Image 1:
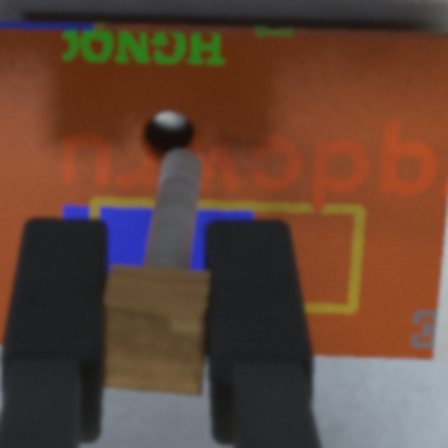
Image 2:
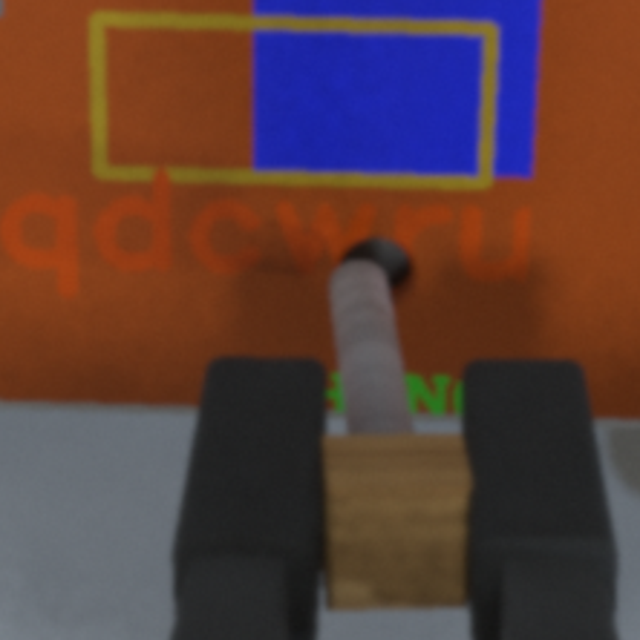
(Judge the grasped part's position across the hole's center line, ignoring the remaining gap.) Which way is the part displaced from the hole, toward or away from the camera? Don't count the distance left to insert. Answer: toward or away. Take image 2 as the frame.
toward
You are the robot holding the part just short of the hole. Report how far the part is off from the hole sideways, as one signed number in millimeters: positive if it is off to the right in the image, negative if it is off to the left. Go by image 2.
-2 mm
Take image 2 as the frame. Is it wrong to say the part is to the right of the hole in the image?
Yes
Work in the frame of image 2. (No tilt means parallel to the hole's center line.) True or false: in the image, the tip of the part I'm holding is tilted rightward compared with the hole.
False
